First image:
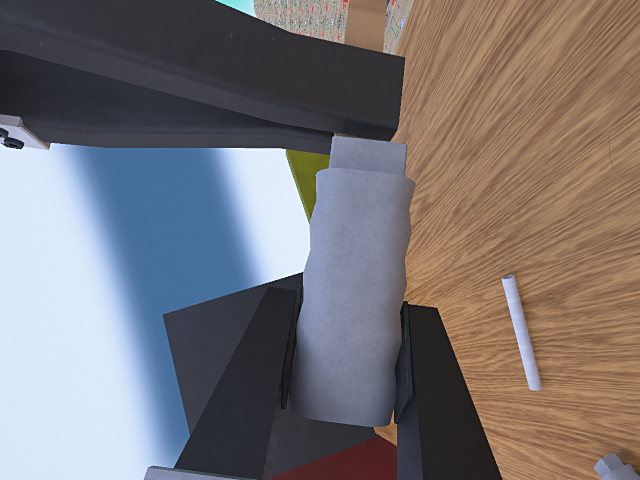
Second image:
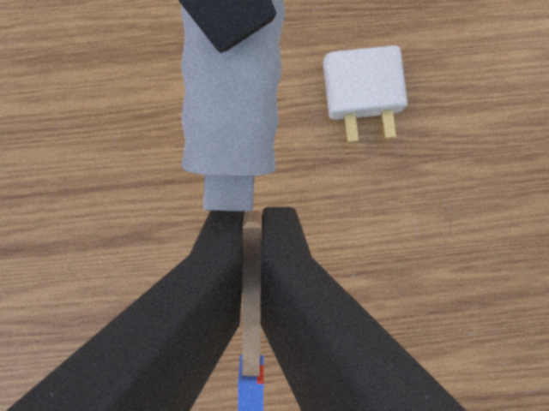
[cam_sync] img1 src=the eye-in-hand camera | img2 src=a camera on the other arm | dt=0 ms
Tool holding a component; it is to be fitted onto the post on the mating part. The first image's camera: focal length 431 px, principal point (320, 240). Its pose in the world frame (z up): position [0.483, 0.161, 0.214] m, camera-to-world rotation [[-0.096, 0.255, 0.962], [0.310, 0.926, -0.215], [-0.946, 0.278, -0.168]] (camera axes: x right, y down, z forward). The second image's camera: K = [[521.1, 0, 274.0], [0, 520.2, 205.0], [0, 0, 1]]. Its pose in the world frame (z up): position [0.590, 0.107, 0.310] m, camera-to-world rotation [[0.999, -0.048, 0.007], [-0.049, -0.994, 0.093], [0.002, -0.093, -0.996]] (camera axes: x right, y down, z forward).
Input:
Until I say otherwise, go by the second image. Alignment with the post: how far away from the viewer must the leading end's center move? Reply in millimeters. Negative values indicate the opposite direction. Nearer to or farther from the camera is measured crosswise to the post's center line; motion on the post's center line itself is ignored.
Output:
-3
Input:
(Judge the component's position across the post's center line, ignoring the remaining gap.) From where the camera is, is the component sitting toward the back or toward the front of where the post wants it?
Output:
back
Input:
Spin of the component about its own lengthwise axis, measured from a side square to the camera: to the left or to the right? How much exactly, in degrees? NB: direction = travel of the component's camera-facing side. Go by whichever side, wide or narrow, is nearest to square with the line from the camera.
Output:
right, 2 degrees
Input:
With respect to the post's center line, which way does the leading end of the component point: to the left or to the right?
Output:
left
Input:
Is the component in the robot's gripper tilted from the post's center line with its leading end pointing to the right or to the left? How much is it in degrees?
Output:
left, 2 degrees
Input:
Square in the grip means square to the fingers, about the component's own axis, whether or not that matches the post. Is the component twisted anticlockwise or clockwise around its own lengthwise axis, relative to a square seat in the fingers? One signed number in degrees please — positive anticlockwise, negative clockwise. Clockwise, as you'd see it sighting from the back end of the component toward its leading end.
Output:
0
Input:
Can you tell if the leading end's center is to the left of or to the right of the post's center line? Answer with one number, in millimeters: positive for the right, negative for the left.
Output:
-6
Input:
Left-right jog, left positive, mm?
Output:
-6 mm
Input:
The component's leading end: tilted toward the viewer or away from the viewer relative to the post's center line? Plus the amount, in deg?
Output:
away, 1 degree
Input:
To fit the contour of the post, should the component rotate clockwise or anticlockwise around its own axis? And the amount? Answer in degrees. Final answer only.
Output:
clockwise, 5 degrees
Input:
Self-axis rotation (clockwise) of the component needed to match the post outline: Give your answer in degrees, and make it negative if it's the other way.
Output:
5
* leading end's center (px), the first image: (367, 148)
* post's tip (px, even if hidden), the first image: (353, 144)
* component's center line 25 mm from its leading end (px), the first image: (356, 247)
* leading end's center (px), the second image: (227, 199)
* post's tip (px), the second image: (252, 216)
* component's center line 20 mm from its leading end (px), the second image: (229, 120)
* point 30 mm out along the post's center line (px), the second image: (253, 94)
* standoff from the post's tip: 3 mm
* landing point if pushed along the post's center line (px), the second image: (227, 212)
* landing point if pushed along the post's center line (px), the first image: (368, 135)
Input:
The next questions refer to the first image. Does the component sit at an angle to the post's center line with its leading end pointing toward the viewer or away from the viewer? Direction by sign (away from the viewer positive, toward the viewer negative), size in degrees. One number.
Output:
-2
